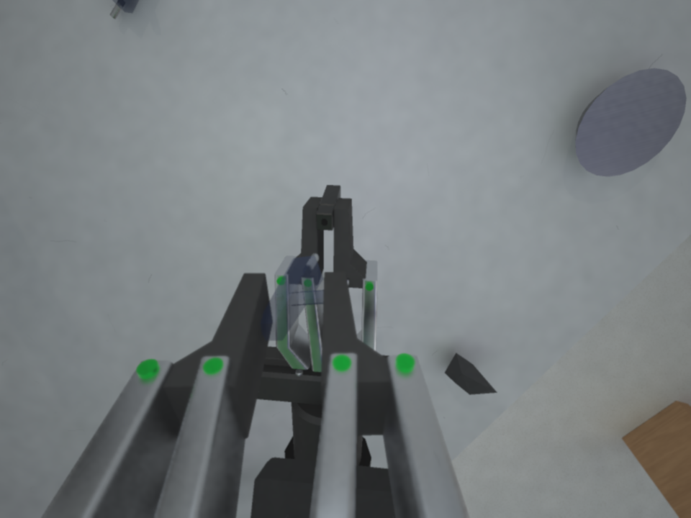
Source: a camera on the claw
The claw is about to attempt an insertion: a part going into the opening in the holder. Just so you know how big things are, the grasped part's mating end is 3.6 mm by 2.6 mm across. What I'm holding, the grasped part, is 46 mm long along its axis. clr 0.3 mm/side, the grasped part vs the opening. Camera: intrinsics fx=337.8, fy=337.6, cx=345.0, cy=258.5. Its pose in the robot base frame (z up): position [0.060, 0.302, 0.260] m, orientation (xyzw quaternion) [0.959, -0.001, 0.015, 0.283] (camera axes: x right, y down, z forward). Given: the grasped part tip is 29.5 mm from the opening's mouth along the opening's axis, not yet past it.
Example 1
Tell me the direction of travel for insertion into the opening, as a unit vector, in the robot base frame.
[0.12, 0.01, -0.99]

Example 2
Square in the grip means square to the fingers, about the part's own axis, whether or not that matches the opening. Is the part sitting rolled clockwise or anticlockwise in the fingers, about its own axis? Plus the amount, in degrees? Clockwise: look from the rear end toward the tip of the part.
Can't tell exactly from this view: probably between 9° anticlockwise and 46° anticlockwise. I'd look again from closer, or from another side.

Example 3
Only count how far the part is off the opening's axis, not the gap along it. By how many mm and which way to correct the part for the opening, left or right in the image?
0.9 mm left

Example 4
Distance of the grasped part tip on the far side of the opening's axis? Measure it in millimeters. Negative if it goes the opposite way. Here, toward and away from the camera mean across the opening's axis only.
1.0

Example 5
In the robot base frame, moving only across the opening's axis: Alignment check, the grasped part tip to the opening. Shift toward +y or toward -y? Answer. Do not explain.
+y

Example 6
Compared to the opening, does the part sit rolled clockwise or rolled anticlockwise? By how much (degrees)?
Hard to tell from this view: somewhere between 7° clockwise and 30° anticlockwise. I'd look again from closer, or from another side.

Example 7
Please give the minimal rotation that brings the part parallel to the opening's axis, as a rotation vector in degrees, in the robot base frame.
[0, 9, 0]

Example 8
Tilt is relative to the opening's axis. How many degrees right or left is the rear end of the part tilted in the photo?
9° left.

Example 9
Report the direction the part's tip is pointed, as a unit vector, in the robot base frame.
[0.27, 0.00, -0.96]
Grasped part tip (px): (315, 256)
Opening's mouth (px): (324, 222)
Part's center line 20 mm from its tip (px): (298, 284)
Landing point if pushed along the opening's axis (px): (325, 224)
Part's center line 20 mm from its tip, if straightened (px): (307, 285)
